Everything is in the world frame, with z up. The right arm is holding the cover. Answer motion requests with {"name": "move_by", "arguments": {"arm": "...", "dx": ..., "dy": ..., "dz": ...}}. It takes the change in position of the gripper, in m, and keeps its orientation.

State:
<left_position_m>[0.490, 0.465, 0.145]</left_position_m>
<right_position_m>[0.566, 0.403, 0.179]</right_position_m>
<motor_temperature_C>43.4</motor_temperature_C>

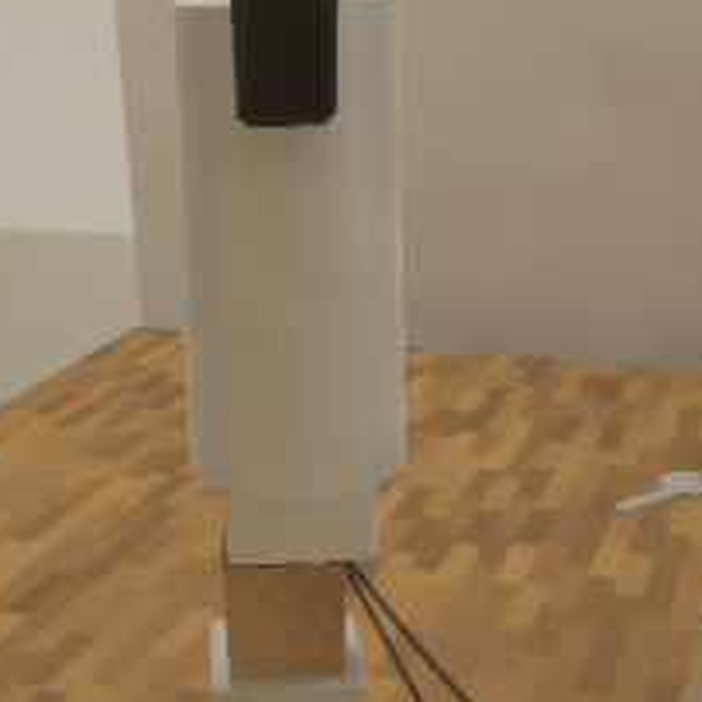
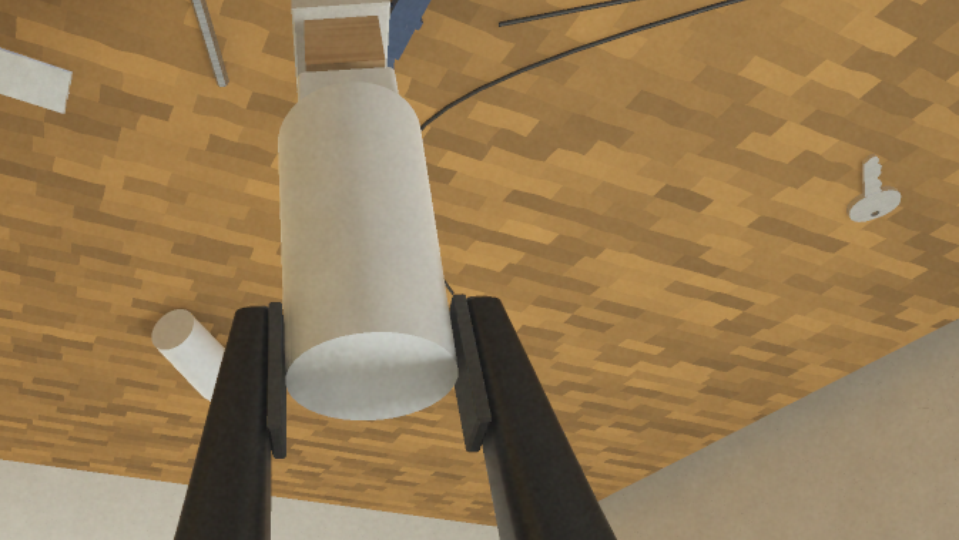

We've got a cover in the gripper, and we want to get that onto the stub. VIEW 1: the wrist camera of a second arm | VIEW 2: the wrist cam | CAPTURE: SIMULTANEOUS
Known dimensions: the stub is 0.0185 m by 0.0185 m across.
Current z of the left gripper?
0.145 m

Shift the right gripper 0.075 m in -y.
{"name": "move_by", "arguments": {"arm": "right", "dx": 0.000, "dy": -0.075, "dz": 0.000}}
